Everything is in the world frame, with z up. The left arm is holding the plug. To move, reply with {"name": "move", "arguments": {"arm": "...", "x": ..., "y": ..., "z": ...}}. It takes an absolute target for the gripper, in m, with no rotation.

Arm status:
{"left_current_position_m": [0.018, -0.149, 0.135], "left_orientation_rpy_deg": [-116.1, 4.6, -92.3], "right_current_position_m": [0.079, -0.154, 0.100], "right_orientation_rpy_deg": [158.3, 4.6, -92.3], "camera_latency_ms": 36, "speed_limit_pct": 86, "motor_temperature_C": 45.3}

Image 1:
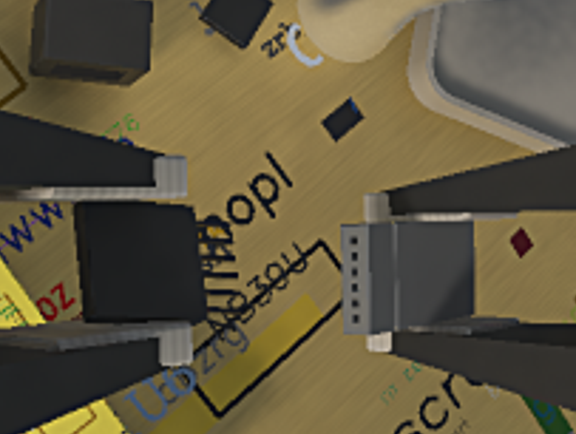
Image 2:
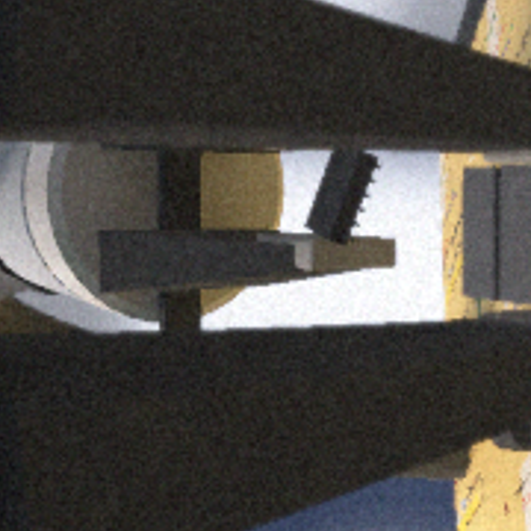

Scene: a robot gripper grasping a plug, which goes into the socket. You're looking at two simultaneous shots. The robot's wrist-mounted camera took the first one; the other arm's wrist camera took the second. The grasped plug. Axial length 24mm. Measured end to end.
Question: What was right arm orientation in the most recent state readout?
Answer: [158.3, 4.6, -92.3]
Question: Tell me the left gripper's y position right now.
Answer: -0.149 m
